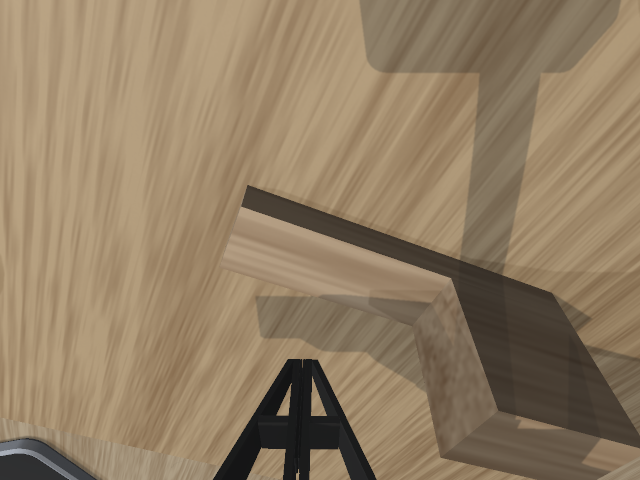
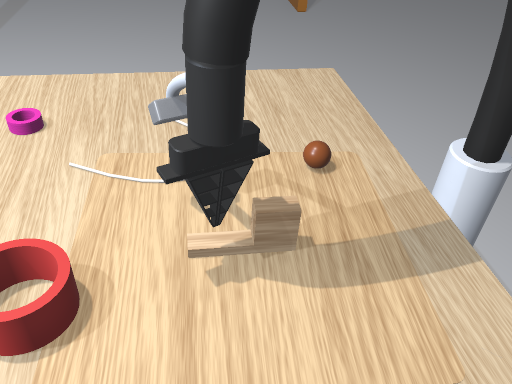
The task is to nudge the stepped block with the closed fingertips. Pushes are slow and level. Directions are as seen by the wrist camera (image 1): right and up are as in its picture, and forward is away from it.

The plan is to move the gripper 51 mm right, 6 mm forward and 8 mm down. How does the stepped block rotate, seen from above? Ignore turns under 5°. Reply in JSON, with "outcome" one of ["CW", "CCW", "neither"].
{"outcome": "neither"}

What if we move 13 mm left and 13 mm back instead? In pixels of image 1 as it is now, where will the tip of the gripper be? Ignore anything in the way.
[245, 383]

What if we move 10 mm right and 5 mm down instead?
[337, 384]
